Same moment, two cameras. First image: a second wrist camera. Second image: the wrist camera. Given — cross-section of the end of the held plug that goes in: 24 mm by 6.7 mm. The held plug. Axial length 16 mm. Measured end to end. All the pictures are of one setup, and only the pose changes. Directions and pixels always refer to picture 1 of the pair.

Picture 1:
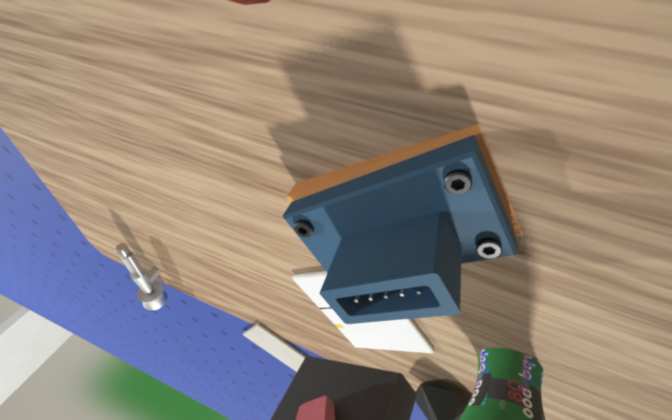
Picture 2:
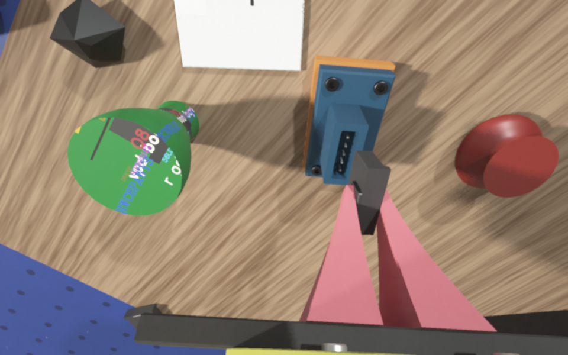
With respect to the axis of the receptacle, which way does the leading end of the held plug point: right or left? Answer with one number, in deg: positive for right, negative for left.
+9

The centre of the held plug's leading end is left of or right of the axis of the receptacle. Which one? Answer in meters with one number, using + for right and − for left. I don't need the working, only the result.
-0.0023

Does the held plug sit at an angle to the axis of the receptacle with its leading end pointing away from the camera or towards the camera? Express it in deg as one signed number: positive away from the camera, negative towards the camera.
-4

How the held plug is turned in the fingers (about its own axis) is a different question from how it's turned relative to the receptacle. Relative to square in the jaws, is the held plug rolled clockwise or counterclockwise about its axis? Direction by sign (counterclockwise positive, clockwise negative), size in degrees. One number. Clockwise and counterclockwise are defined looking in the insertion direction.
0

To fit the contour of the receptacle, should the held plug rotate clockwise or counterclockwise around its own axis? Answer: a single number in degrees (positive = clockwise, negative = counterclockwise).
0

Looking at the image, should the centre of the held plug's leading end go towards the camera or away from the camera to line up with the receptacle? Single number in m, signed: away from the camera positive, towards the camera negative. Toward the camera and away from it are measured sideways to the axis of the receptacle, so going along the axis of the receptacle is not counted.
+0.0008

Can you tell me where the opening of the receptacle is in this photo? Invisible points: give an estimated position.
[384, 302]

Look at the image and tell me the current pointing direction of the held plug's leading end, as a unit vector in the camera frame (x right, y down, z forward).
[0.44, -0.62, 0.65]

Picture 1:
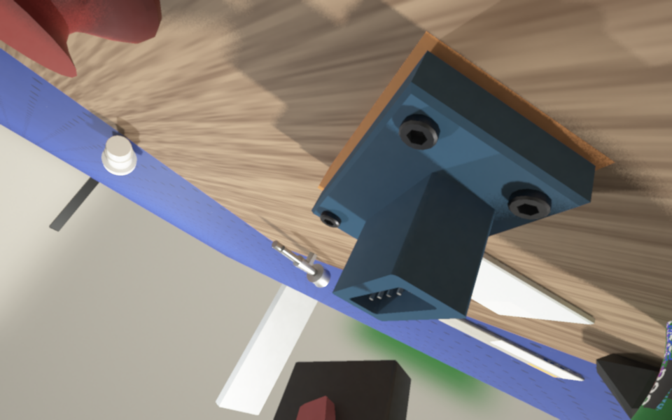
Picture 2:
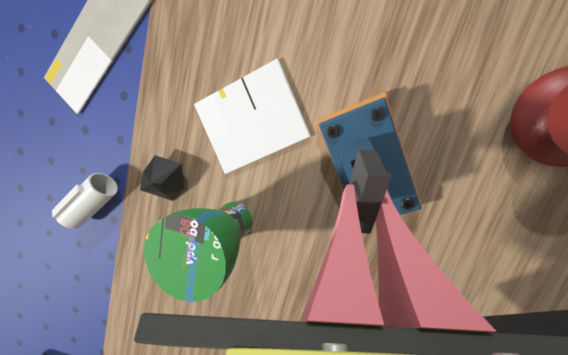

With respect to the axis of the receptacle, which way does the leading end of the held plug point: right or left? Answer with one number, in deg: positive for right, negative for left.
-7

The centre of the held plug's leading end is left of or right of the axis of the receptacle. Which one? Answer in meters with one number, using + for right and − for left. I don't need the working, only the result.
-0.0017

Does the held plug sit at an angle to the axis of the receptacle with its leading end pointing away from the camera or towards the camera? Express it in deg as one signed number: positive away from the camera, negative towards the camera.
+21

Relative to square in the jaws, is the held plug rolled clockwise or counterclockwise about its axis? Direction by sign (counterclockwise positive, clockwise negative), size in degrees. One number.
0

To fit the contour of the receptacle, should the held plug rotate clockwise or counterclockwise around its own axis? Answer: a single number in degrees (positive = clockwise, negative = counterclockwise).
-29

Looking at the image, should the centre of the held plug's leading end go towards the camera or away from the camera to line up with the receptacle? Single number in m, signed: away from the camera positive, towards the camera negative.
-0.0085

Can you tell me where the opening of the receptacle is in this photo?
[385, 303]

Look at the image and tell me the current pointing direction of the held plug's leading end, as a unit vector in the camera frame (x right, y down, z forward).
[0.29, -0.62, 0.73]

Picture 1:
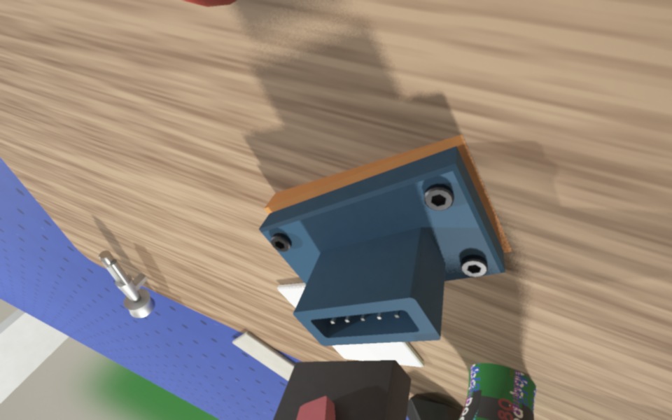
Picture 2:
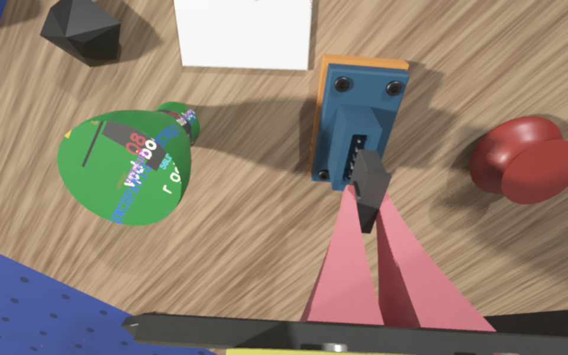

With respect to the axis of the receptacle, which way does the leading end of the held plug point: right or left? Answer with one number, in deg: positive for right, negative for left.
0

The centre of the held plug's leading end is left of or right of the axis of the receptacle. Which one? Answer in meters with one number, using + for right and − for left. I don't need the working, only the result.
0.0000

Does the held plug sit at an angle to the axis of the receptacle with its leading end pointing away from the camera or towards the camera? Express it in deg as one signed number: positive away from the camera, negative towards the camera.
0

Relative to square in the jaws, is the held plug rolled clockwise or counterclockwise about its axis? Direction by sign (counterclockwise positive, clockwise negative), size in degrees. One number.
0

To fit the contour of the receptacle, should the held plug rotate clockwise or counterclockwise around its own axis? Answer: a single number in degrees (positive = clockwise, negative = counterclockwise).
0

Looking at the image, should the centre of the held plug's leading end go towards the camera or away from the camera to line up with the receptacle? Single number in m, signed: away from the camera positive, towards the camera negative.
0.0000

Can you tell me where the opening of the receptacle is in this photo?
[361, 325]

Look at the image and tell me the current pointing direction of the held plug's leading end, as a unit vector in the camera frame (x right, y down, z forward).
[0.29, -0.62, 0.73]

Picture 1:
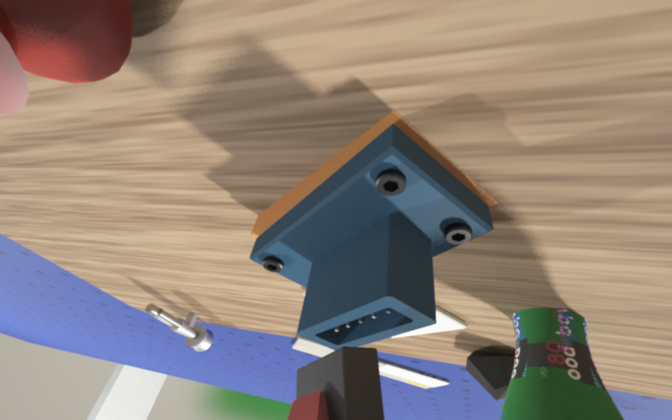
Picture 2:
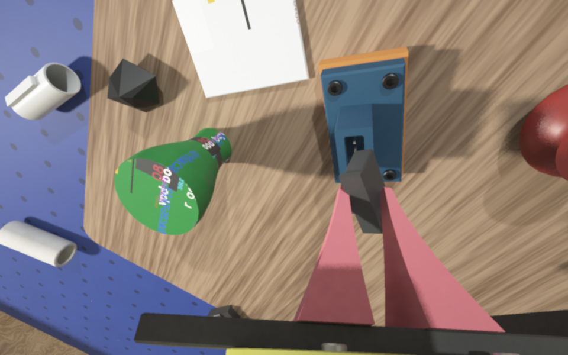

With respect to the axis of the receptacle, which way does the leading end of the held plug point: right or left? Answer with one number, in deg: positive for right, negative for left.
-11

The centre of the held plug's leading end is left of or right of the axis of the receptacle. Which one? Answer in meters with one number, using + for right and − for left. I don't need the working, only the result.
-0.0049

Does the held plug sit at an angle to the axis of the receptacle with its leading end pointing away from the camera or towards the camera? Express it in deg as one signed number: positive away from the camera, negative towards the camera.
-9

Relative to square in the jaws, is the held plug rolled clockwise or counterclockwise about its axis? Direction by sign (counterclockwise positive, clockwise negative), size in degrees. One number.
+33

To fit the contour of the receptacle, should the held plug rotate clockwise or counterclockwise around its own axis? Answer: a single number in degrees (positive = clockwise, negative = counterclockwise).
+15

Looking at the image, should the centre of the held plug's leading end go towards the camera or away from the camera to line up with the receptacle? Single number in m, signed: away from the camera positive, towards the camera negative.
+0.0043

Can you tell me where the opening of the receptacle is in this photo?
[359, 328]

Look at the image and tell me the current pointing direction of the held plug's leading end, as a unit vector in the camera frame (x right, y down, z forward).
[-0.04, -0.84, 0.55]
